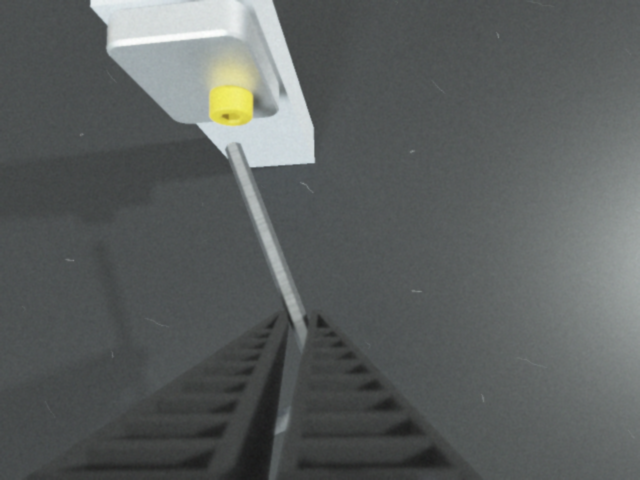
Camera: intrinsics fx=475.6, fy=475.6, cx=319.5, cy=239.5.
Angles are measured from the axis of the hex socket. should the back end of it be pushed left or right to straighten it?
left

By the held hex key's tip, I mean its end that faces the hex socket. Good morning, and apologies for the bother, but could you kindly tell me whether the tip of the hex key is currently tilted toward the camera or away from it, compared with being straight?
Away

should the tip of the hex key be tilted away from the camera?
no

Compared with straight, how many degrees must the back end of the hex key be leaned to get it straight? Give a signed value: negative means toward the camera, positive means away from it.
+6.5°
